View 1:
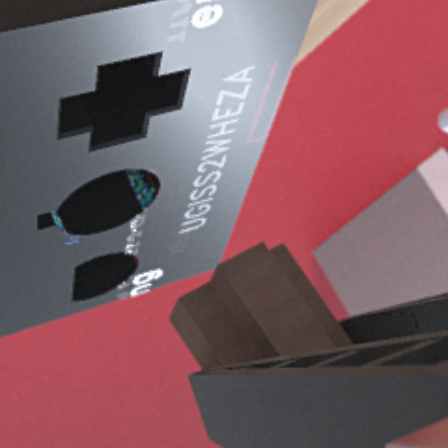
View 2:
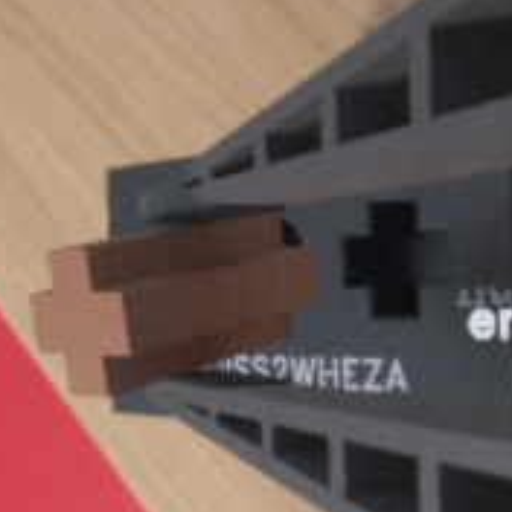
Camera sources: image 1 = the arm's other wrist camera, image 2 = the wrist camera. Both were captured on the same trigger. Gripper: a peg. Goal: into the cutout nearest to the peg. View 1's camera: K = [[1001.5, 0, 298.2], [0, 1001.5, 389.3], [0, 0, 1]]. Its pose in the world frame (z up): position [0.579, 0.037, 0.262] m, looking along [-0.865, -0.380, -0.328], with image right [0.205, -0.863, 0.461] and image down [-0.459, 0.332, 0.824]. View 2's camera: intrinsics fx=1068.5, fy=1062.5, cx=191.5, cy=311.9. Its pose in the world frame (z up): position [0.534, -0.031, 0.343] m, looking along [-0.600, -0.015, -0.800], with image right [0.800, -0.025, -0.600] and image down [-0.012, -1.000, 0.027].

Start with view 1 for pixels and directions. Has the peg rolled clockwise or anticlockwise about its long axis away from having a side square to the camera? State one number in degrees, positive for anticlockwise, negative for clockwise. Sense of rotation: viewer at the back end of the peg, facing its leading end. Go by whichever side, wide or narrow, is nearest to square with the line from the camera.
-24
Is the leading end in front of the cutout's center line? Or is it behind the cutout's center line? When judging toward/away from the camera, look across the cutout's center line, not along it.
Behind
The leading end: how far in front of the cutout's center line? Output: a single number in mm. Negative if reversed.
-3.0
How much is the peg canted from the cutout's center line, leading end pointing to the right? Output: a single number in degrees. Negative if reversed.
-8
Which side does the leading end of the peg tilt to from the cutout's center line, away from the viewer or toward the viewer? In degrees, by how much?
Toward, 7°
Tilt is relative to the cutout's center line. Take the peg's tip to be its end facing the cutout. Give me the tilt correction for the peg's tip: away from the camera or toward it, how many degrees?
Away from the camera, 7°
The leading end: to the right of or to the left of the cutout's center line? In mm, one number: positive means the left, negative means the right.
-2.4
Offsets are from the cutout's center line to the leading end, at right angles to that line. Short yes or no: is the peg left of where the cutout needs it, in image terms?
No
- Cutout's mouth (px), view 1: [123, 104]
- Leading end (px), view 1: [225, 280]
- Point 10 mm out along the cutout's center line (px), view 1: [145, 147]
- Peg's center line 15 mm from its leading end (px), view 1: [272, 348]
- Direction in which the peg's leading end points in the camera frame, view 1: [-0.56, -0.82, 0.11]
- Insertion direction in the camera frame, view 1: [-0.44, -0.87, 0.24]
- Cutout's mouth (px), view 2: [393, 258]
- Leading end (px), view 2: [266, 275]
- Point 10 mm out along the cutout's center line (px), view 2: [365, 258]
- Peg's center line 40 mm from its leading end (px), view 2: [94, 319]
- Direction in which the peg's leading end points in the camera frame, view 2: [0.71, -0.20, 0.67]
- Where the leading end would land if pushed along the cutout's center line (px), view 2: [385, 274]
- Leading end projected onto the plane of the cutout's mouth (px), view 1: [139, 106]
